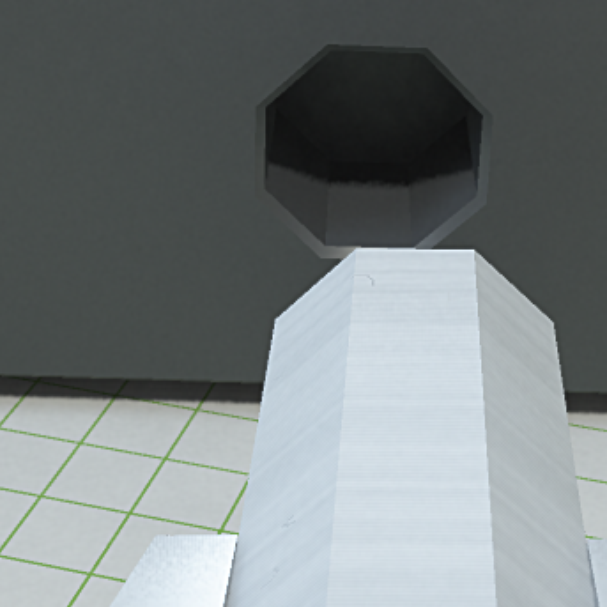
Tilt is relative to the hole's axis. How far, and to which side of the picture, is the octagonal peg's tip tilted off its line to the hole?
2° to the right

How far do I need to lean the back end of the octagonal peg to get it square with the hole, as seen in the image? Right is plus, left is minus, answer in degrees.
2°

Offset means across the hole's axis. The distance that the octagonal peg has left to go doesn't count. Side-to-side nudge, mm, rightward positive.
-2.7 mm
